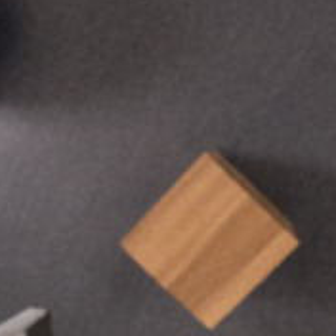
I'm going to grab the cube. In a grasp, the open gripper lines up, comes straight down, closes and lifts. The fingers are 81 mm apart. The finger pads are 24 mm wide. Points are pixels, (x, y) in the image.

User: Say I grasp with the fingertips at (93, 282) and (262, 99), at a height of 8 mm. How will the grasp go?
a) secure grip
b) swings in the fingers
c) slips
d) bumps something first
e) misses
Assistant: a
